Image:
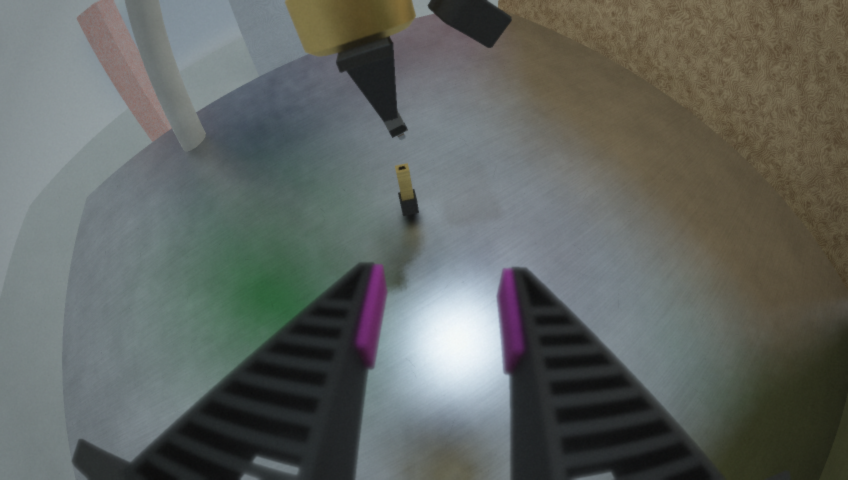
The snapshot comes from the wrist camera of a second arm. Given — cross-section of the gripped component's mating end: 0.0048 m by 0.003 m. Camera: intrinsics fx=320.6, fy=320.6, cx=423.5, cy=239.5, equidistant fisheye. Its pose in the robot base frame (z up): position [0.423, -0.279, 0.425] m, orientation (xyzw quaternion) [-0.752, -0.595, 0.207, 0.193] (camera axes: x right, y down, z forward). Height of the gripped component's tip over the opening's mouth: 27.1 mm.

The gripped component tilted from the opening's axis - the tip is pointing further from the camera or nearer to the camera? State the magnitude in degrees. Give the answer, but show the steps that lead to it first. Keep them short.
Tip at (403,138)
10 mm back along its center line: (396,126)
If it were straight, that would be at (401,127)
The difference has a component of 2.5 px further from the camera
At about 0.87 px/mm, that's 2.5 / 0.87 = 2.9 mm
Its rear end leans asin(2.9 / 10) = 17° that way, so its tip points nearer to the camera
=> nearer, 17°

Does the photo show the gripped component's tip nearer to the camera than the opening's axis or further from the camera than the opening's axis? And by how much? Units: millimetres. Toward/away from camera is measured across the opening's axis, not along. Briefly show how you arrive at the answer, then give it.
Tip at (403,138), opening at (402,167)
Gap along the axis ≈ 27.1 mm
Pushed straight in, it lands at (407,166)
Its miss has a component of 0.2 px further from the camera
Scale that way ≈ 0.92 px/mm
Offset = 0.2 / 0.92 = 0.2 mm
=> further, 0.2 mm

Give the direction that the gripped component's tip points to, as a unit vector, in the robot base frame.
[0.30, 0.29, -0.91]

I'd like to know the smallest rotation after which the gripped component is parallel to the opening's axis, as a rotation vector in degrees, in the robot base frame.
[-17, 18, 0]

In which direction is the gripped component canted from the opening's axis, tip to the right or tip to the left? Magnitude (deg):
right, 18°

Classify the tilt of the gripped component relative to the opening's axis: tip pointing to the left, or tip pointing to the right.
right

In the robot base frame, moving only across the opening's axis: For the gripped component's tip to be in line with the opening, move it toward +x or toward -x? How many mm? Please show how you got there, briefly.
Move to the right ≈ -4.5 mm, along [0.05, 1.00, 0.00]
Move further from the camera ≈ -0.3 mm, along [-1.00, 0.05, 0.00]
x: -4.5 × 0.05 + -0.3 × -1.0 = 0.1 mm
=> +x, 0.1 mm

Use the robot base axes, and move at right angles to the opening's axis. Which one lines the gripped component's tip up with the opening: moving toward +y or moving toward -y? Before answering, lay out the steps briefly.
Move to the right ≈ -4.5 mm, along [0.05, 1.00, 0.00]
Move further from the camera ≈ -0.3 mm, along [-1.00, 0.05, 0.00]
y: -4.5 × 1.0 + -0.3 × 0.05 = -4.5 mm
=> -y

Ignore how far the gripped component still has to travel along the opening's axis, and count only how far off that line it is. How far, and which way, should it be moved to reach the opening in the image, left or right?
4.5 mm left
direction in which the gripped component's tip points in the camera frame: [0.42, 0.67, 0.61]
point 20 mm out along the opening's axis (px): (398,147)
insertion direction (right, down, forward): [0.08, 0.54, 0.84]
